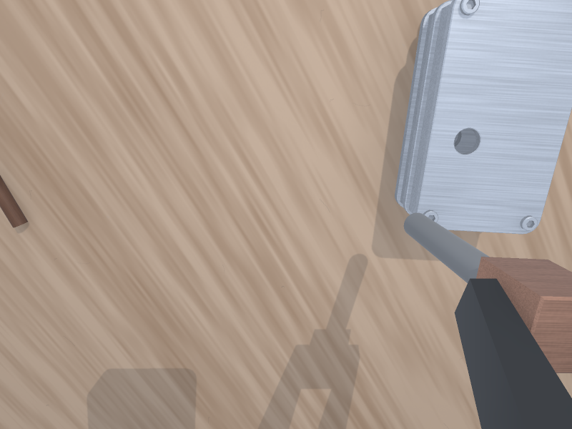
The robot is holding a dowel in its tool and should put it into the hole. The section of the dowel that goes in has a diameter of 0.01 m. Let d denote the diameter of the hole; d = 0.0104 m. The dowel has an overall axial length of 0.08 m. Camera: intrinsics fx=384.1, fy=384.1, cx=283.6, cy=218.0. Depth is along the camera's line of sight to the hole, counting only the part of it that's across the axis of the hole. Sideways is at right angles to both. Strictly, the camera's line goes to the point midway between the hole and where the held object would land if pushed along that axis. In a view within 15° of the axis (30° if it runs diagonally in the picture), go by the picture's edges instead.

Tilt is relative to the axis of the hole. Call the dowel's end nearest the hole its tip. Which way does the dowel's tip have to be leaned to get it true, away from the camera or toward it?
Away
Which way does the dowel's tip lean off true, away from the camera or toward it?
Toward
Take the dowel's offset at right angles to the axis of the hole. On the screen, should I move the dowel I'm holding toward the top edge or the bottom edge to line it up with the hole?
top
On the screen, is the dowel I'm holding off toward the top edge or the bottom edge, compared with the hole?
bottom
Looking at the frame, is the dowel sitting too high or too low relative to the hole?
Too low
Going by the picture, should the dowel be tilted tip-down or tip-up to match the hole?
tip-up
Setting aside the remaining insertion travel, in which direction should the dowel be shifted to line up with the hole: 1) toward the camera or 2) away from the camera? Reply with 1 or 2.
2
